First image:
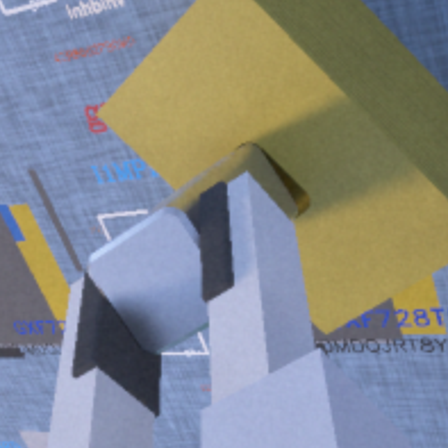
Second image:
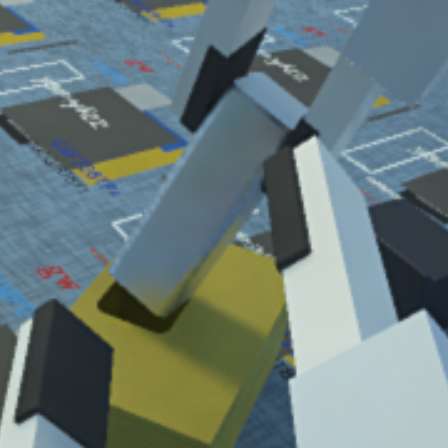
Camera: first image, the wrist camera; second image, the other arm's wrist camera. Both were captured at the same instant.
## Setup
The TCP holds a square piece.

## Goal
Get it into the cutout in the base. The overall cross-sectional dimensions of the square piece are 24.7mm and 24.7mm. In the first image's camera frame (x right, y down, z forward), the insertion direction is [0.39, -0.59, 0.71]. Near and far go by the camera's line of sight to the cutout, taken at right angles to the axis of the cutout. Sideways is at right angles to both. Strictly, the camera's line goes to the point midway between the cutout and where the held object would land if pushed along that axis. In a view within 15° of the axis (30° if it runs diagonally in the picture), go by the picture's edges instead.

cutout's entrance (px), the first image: (253, 194)
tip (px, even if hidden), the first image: (242, 199)
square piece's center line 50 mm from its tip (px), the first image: (194, 248)
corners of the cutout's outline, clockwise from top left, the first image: (193, 186), (250, 136), (317, 202), (257, 247)
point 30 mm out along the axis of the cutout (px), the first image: (215, 255)
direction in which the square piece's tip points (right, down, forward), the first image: [0.28, -0.30, 0.91]
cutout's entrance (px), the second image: (144, 300)
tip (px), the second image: (149, 284)
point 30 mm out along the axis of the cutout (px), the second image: (156, 226)
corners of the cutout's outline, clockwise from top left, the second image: (125, 267), (194, 293), (165, 336), (91, 308)
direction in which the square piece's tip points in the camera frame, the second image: [-0.49, 0.69, 0.53]
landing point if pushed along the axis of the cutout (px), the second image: (147, 297)
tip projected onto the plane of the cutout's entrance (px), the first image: (248, 188)
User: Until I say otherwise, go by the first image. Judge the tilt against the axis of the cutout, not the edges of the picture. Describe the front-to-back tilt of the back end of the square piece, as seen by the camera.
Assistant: Leaning toward the camera
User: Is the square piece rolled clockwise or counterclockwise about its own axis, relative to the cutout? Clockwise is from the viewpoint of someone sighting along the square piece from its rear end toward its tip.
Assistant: clockwise
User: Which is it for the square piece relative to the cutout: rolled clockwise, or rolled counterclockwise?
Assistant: clockwise
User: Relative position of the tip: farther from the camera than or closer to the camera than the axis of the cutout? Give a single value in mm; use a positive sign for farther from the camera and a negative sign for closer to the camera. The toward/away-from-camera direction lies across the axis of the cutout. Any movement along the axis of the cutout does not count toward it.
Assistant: -0.6
